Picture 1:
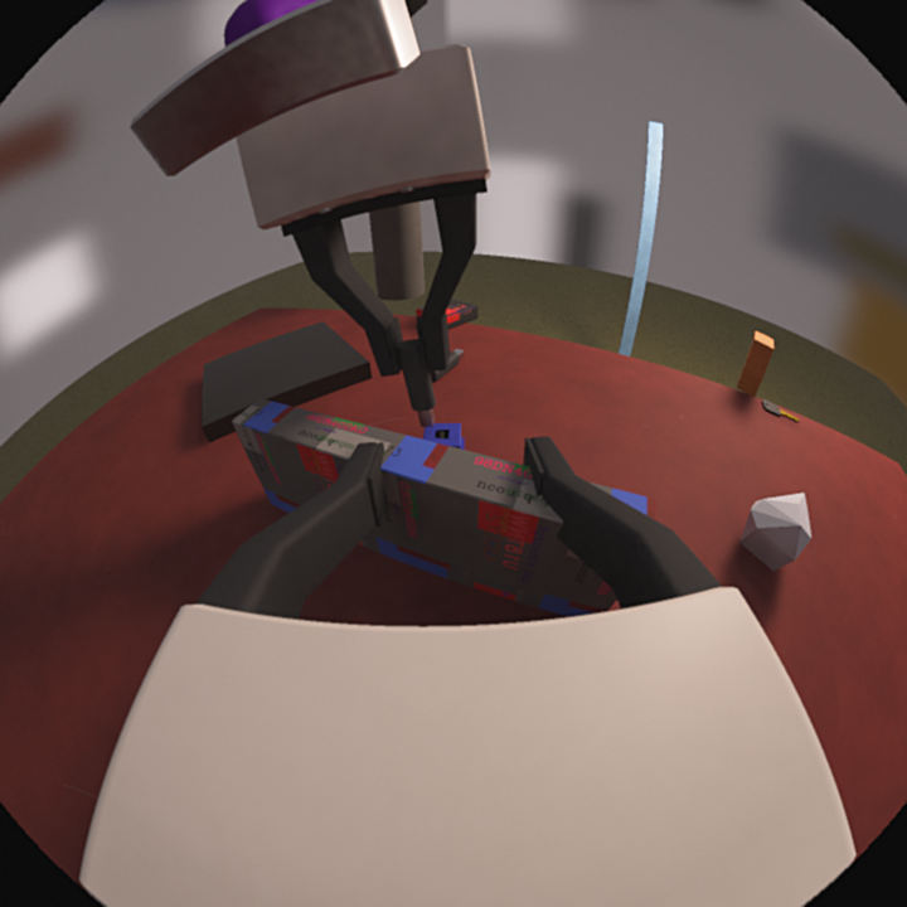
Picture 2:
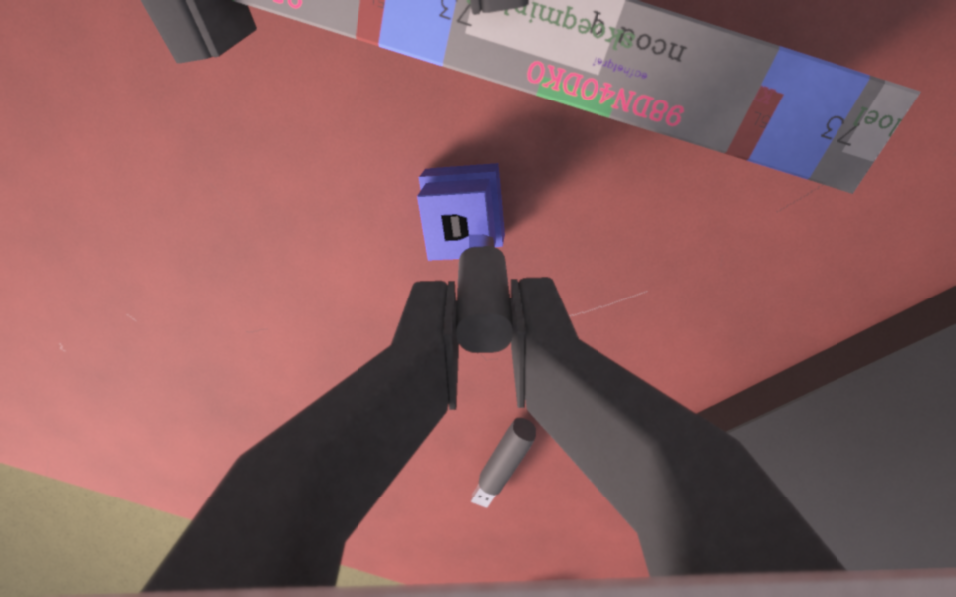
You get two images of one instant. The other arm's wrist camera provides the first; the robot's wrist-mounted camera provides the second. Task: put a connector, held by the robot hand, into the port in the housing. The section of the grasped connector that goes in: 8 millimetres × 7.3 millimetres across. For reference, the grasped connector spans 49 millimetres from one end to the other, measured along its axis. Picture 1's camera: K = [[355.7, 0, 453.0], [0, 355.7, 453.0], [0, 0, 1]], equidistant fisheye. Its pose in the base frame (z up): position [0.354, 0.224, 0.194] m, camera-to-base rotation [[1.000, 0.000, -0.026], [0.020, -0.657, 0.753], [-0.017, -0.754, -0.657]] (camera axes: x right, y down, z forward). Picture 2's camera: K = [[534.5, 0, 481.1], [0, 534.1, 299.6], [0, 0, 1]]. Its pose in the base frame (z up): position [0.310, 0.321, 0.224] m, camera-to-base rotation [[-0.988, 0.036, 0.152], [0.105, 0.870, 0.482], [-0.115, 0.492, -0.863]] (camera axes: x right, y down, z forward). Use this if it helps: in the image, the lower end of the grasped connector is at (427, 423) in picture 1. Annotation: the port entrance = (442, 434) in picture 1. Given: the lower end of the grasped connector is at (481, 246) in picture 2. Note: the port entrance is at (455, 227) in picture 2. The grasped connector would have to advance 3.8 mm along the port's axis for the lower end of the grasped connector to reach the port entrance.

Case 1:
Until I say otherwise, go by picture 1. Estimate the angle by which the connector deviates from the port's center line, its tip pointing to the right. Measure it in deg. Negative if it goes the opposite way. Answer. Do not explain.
7
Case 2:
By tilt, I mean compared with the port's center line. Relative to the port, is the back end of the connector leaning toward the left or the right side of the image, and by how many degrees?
Toward the left side, 7 degrees
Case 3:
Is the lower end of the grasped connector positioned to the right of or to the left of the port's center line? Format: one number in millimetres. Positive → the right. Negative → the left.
-7.5
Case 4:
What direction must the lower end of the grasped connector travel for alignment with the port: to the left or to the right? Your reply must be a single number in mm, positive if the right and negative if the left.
7.5
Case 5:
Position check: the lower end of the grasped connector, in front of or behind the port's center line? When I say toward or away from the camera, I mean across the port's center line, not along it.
Behind
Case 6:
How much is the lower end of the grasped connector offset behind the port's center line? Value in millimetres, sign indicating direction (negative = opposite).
5.8
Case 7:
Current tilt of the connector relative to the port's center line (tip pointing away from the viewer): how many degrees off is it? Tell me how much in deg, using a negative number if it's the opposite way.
-1
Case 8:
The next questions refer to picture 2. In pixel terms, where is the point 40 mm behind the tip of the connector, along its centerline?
(483, 313)
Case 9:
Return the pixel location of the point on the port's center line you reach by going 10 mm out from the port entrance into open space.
(450, 240)
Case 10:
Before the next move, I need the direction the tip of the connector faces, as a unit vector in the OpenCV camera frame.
[-0.01, -0.49, 0.87]
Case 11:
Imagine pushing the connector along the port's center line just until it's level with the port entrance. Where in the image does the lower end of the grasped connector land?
(483, 241)
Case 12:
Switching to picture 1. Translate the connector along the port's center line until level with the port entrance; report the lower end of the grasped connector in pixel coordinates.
(428, 428)
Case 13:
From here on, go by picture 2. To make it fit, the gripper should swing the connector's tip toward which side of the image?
Right
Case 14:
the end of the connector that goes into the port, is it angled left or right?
left
